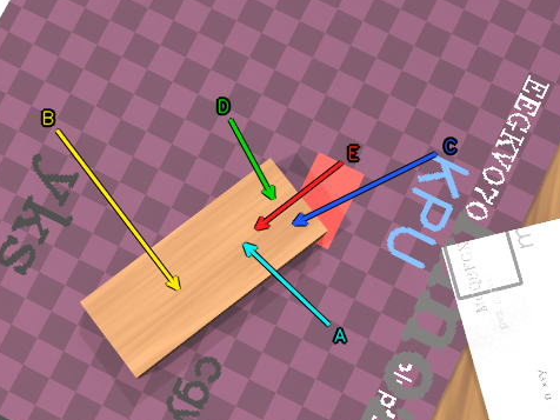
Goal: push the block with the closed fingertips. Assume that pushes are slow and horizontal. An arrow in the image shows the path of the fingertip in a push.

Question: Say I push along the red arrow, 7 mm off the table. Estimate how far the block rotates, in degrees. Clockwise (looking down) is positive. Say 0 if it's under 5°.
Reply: 0
